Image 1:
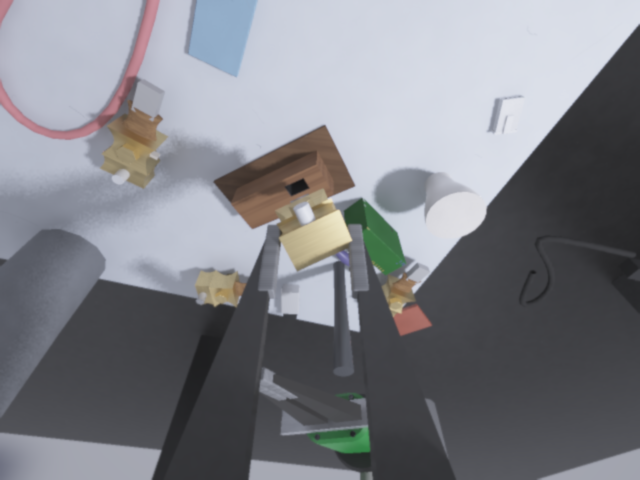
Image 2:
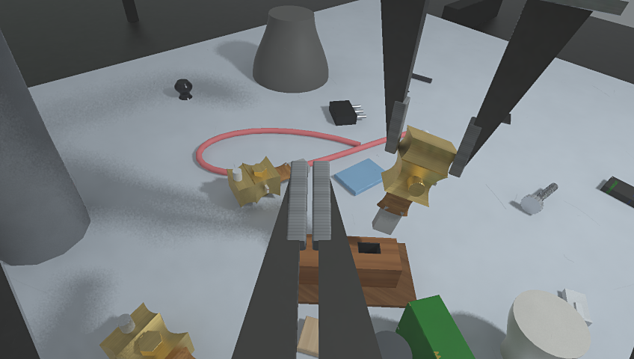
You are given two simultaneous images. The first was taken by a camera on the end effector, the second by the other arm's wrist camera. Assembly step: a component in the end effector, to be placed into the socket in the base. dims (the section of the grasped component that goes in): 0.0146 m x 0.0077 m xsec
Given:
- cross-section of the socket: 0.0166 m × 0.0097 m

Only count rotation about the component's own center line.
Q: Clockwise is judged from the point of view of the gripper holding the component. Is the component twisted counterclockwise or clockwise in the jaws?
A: counterclockwise
